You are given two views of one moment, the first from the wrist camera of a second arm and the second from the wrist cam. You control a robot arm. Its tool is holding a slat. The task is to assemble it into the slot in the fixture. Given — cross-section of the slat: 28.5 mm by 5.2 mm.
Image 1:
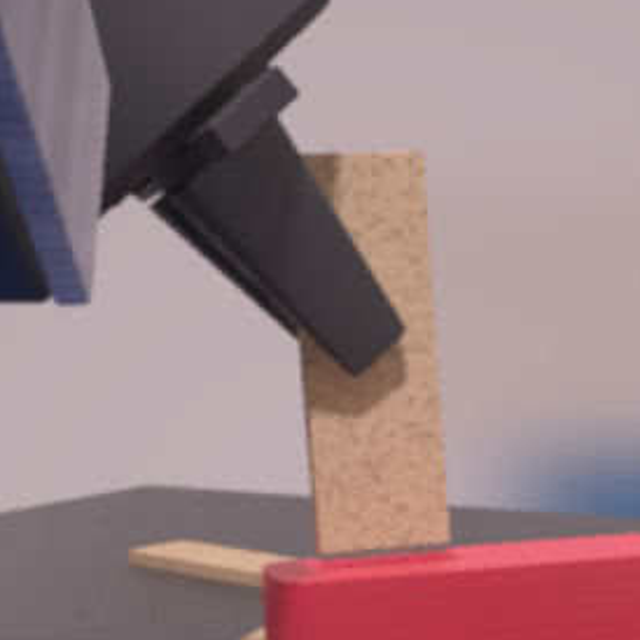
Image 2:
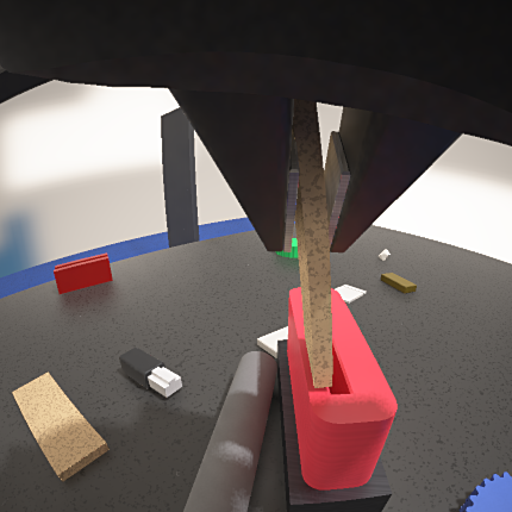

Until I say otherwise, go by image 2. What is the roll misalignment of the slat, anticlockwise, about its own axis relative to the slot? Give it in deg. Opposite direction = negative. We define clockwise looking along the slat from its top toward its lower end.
-1

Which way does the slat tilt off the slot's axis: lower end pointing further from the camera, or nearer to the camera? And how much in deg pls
3 degrees further

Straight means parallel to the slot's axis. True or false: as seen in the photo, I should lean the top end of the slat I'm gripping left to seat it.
False

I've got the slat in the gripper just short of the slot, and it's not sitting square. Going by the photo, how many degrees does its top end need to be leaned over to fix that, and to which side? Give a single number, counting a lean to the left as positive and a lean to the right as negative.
-6°

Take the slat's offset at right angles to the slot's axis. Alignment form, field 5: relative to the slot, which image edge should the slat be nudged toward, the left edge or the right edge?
Right edge

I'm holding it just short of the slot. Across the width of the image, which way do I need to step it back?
To the right.

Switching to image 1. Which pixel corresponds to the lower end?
[382, 548]

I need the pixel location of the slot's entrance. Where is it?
[389, 560]

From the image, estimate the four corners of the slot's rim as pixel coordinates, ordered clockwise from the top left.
[318, 563], [450, 553], [459, 558], [325, 568]

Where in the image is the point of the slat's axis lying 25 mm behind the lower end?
[374, 430]

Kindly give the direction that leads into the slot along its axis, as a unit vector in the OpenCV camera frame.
[0.03, 0.97, 0.23]

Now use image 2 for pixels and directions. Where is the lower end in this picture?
[317, 358]

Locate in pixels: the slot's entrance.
[331, 363]

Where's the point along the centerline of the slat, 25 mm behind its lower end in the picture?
[313, 286]

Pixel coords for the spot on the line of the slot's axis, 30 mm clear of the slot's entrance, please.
[341, 276]

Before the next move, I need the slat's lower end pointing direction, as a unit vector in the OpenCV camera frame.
[0.12, 0.87, 0.48]

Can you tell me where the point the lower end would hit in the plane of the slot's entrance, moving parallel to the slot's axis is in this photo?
[316, 363]

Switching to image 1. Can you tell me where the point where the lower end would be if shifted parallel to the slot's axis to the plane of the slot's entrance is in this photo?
[383, 556]

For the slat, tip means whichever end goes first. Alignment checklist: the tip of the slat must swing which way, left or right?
left

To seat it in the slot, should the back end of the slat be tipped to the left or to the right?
right
